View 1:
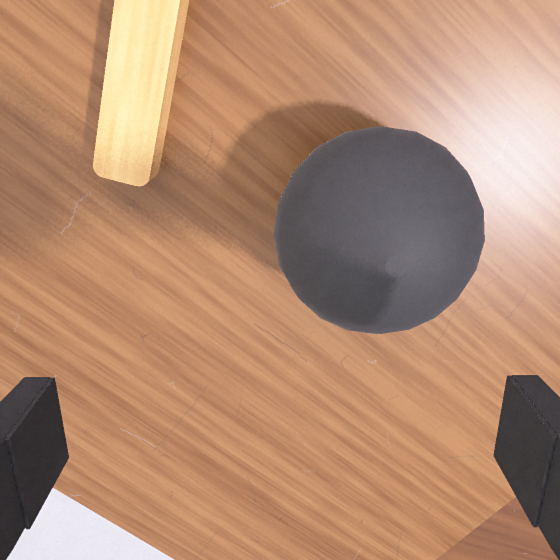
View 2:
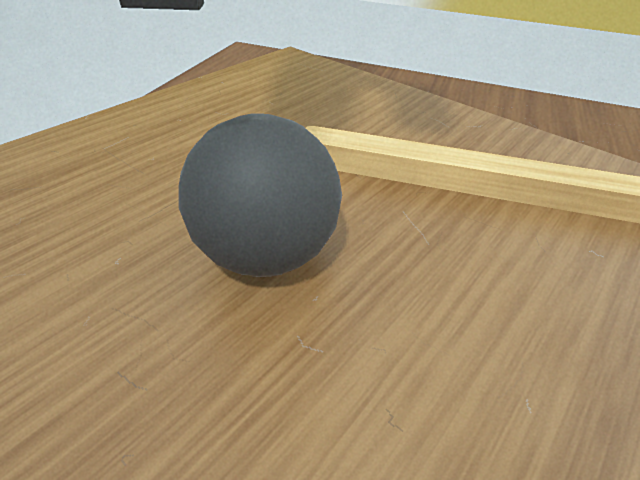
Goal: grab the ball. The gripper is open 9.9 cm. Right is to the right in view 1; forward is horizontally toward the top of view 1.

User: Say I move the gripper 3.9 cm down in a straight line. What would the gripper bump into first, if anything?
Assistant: Nothing
